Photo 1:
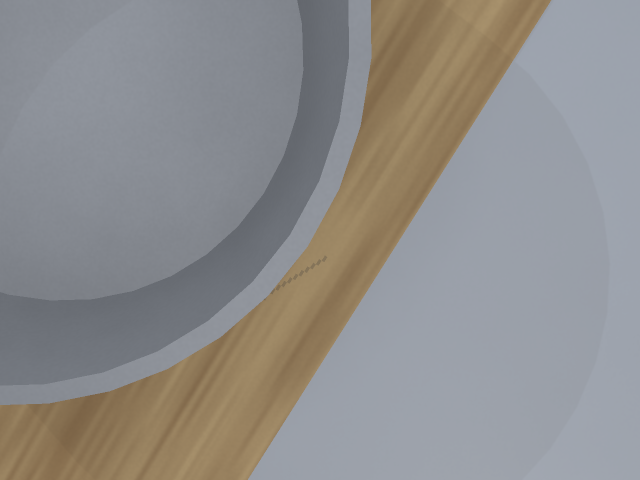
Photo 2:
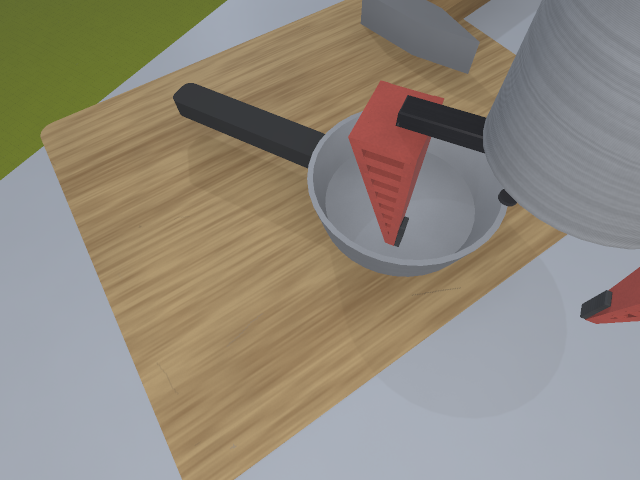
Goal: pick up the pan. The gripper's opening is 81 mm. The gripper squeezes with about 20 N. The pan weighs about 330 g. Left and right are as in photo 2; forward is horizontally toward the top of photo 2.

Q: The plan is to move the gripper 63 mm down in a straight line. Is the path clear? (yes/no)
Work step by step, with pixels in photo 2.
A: Path of the gripper's tip: (485, 274) to (448, 316)
Height above the table: 60 mm to -2 mm
After 28 mm, a finger hits the pan at (390, 261).
Answer: no
